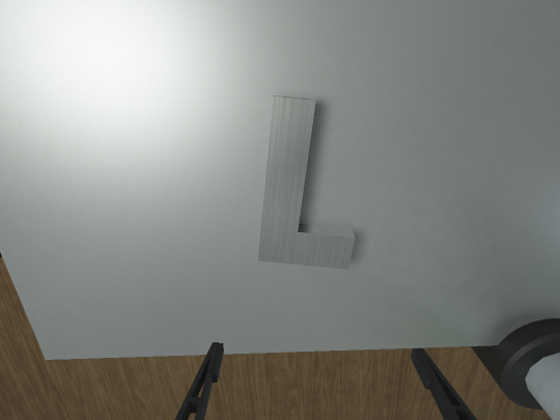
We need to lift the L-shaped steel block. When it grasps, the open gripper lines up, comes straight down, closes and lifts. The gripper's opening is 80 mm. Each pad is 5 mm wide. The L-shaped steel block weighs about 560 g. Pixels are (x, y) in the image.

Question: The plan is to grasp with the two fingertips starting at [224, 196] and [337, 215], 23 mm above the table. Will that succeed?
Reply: No
